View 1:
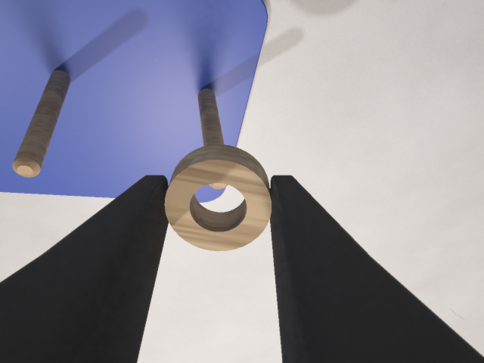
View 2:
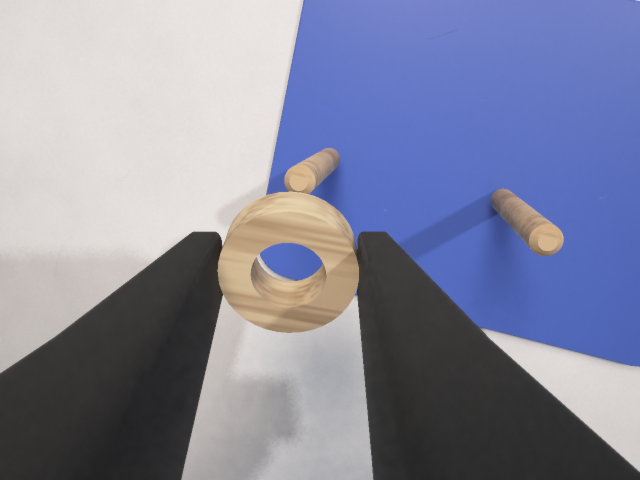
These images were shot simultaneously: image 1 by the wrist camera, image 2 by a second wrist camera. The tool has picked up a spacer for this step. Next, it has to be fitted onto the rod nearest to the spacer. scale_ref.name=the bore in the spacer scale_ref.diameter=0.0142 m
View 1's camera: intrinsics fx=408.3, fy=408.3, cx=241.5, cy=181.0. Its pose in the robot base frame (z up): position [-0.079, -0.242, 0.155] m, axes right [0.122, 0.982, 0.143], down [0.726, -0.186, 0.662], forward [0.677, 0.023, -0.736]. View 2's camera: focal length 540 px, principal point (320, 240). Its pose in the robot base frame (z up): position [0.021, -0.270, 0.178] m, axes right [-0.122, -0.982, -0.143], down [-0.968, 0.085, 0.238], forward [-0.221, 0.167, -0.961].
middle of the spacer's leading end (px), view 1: (220, 189)
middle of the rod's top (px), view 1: (219, 183)
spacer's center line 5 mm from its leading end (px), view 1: (219, 199)
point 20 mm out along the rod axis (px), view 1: (227, 231)
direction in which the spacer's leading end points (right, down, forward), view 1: [0.00, -0.47, 0.88]
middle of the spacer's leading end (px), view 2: (290, 251)
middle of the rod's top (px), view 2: (298, 181)
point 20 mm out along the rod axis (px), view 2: (279, 196)
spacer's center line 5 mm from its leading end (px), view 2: (289, 264)
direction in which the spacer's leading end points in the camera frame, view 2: [0.00, -0.47, 0.88]
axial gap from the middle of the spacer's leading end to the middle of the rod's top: 15 mm
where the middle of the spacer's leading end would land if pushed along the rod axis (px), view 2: (304, 234)
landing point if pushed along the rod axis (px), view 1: (214, 154)
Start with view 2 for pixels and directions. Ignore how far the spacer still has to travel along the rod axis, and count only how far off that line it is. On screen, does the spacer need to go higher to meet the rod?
Yes
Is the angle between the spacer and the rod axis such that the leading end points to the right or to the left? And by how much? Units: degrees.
left, 8 deg
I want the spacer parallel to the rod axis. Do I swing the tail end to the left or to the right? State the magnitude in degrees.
left, 8 deg
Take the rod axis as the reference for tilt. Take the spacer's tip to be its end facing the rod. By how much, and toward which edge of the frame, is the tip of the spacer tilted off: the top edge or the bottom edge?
14° toward the top edge
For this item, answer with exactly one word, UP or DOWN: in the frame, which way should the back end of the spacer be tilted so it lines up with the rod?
UP
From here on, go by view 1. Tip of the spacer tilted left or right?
Right
